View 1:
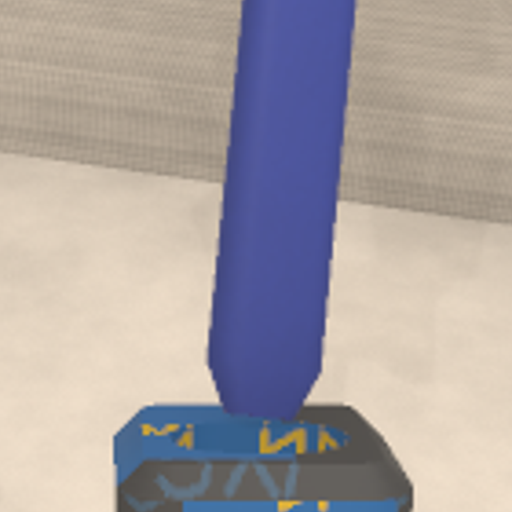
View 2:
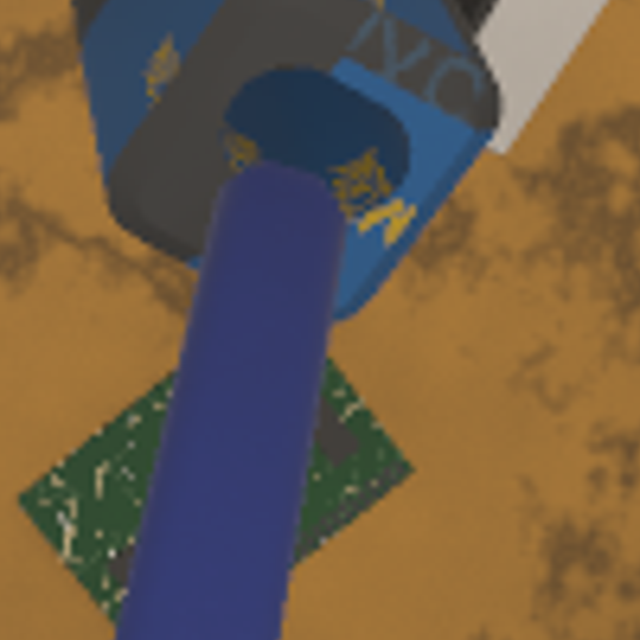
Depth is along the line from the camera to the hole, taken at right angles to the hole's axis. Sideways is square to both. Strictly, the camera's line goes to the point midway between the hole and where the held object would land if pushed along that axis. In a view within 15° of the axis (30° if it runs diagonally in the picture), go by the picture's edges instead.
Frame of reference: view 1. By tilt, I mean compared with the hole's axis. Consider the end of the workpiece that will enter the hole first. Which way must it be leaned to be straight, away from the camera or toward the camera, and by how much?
Away from the camera, 14°

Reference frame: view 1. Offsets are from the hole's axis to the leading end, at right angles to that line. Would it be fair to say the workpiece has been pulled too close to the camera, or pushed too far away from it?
pushed

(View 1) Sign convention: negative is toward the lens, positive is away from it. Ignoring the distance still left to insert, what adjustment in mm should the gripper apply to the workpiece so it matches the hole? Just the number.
-3

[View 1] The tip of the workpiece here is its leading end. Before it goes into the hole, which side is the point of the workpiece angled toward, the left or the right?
It's angled toward the left.

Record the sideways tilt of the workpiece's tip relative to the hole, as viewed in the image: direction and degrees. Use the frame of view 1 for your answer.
Left, 5°
